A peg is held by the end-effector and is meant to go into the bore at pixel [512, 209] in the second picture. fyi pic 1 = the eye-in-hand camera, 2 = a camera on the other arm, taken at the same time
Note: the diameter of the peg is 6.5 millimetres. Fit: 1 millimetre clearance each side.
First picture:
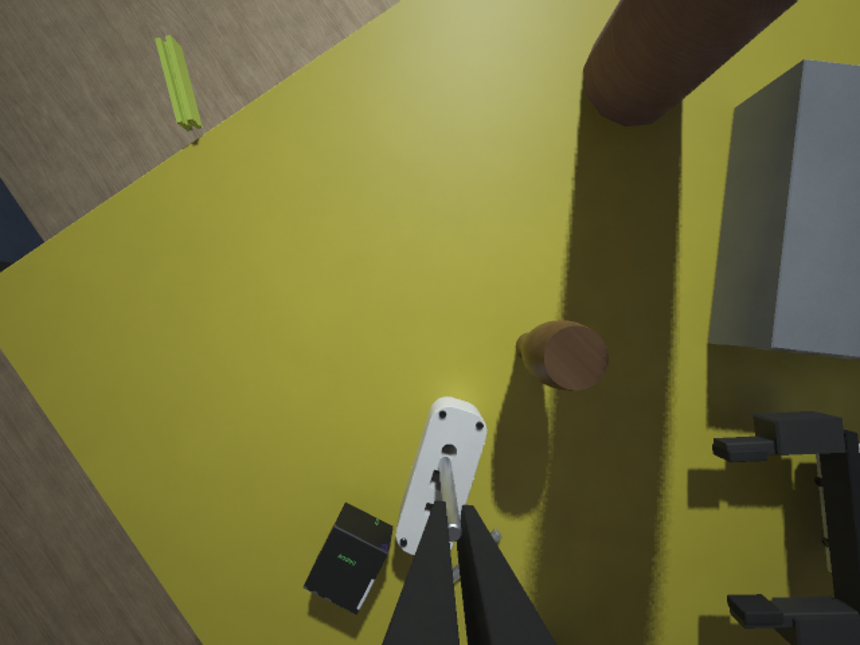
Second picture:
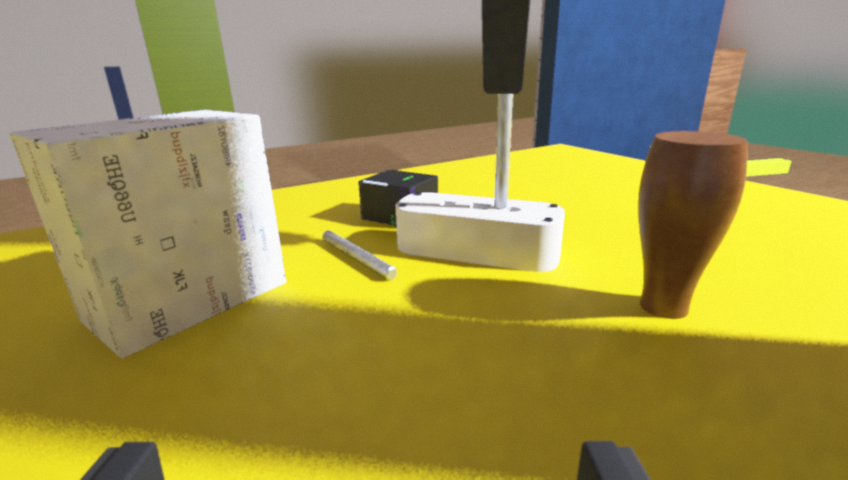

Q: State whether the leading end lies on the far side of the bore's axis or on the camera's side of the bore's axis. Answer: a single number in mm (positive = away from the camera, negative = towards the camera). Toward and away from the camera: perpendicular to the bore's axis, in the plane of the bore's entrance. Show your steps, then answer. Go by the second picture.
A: The second picture: leading end at (500, 207), bore at (512, 209)
The first picture: leading end at (445, 462), bore at (449, 451)
Let g be the gap along the axis, d the offset away from the second picture's camera, and s the offset to the right in the second picture
s ≈ -5.9 mm
In the second picture it looks 0.6 mm out along the axis: 0.95 g + 0.32 d = 0.6
In the first picture it looks -3.0 mm across the axis (right is positive): -0.97 d + 0.26 s = -3.0
Solving: g = 0.1 mm, d = 1.5 mm
So: 1.5
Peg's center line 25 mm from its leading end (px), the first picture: (447, 484)
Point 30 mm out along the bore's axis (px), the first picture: (453, 476)
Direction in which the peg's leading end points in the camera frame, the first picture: [0.00, 0.00, 1.00]
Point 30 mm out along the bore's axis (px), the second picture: (515, 147)
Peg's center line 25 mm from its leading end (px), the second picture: (502, 157)
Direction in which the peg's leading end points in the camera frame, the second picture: [0.02, 0.92, 0.38]
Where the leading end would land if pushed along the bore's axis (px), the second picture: (500, 207)
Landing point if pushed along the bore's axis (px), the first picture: (445, 462)
